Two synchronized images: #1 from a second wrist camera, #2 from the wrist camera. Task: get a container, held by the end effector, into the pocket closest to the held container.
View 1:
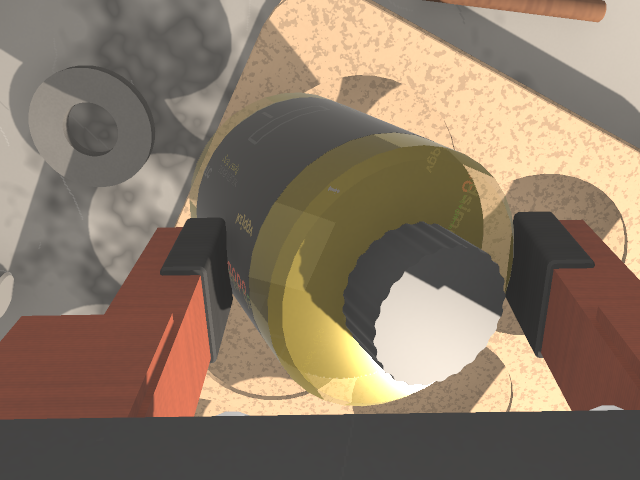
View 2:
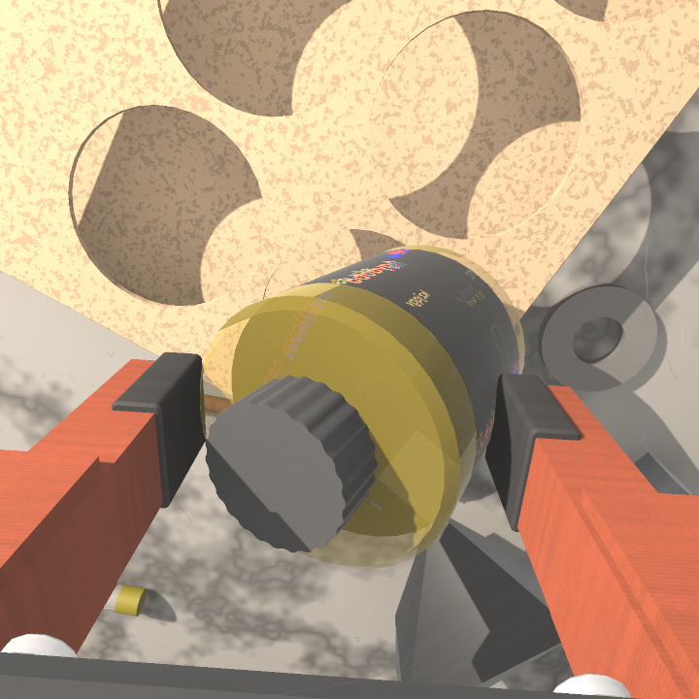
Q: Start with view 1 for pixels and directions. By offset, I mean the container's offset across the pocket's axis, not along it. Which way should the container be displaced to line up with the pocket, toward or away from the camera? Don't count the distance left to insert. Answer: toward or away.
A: toward
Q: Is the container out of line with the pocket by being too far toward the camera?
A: No
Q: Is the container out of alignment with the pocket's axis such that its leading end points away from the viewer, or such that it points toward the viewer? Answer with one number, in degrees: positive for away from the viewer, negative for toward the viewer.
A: 2
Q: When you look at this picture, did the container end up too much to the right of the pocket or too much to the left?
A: left
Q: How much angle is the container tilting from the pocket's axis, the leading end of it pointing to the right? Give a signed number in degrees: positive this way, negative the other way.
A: -25
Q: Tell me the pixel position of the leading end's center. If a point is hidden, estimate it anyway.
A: [288, 193]
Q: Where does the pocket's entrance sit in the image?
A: [359, 173]
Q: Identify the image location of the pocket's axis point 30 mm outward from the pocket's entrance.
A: [364, 211]
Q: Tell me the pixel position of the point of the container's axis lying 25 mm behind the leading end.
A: [325, 224]
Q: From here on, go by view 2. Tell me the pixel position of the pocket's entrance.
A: [352, 323]
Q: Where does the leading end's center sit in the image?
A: [423, 343]
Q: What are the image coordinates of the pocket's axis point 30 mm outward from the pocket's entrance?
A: [349, 359]
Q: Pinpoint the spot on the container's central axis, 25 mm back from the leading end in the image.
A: [388, 374]
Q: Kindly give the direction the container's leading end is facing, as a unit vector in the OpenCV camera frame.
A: [0.46, -0.32, 0.83]
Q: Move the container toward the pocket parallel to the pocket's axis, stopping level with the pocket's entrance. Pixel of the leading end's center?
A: [419, 326]
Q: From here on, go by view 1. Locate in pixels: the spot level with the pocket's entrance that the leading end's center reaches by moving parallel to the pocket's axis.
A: [291, 175]
